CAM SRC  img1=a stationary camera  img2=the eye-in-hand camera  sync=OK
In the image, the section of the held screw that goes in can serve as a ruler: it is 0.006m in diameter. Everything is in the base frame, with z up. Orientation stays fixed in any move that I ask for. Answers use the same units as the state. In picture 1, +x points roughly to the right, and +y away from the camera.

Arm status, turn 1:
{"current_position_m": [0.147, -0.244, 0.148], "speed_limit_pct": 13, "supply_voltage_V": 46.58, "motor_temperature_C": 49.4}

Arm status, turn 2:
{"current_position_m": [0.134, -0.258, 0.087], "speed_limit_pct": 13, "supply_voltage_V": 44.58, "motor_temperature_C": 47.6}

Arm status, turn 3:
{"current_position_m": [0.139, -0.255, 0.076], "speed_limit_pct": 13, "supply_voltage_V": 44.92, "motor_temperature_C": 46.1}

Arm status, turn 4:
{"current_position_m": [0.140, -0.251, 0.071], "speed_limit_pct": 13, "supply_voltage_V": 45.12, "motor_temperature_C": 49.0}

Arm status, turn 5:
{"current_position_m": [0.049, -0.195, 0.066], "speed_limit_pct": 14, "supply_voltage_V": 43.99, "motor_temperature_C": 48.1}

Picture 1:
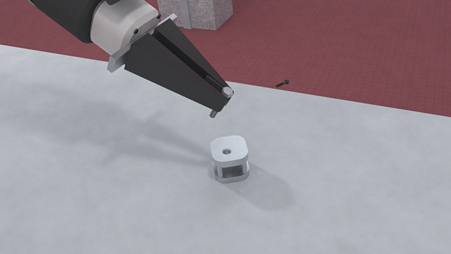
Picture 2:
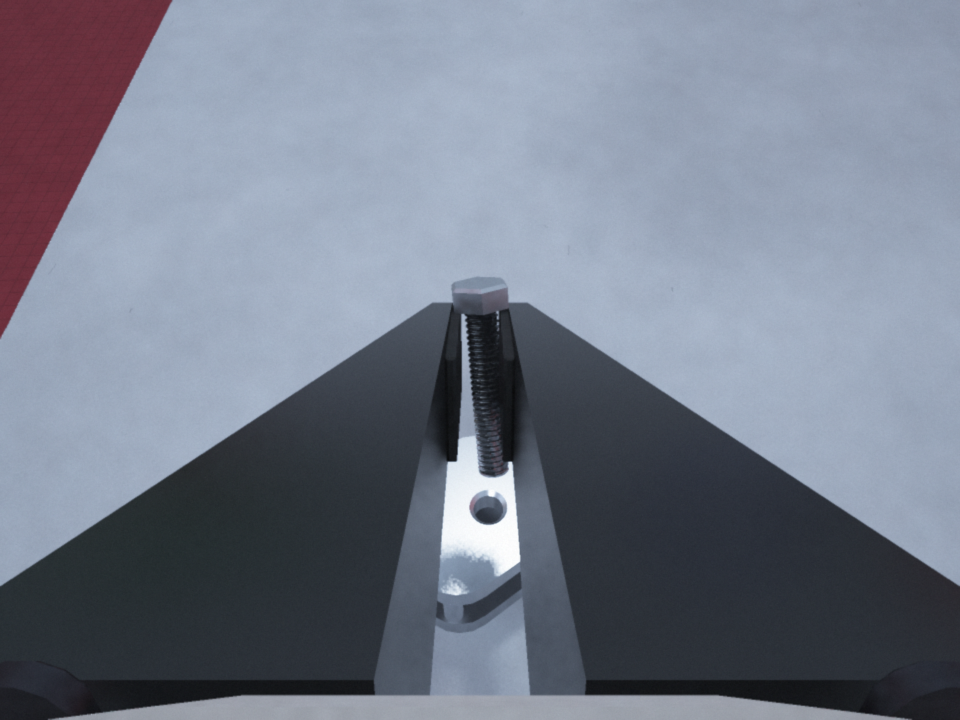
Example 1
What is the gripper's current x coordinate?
0.049 m

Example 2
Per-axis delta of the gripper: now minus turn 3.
[-0.090, 0.060, -0.010]

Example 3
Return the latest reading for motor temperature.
48.1 C
